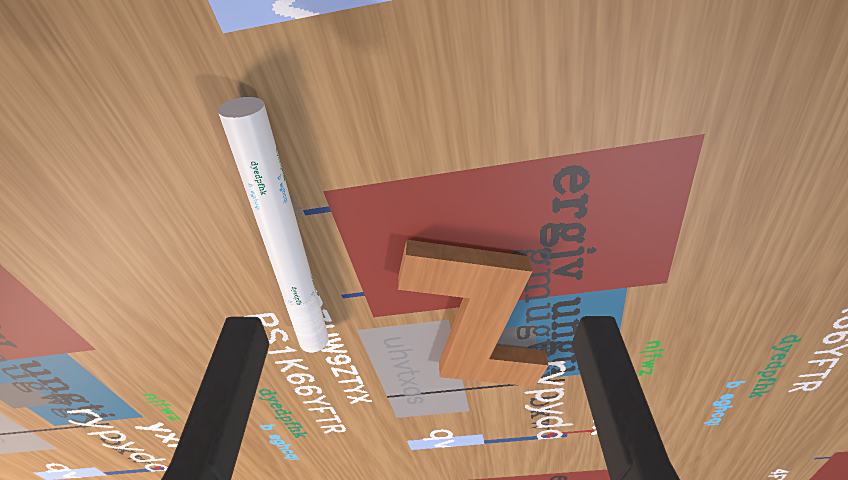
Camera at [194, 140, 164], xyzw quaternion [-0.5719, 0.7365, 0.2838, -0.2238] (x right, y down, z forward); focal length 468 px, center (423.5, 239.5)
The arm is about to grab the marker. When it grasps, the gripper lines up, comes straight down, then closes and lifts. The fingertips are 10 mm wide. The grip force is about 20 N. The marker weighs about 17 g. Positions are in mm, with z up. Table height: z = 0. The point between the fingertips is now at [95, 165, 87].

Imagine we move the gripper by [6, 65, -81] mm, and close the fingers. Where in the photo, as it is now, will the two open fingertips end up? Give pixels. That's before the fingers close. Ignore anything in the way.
[162, 186] and [365, 186]

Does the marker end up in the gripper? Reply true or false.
true

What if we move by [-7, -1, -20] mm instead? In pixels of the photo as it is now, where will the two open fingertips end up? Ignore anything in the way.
[295, 291] and [563, 291]

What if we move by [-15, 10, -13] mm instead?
[270, 329] and [535, 328]
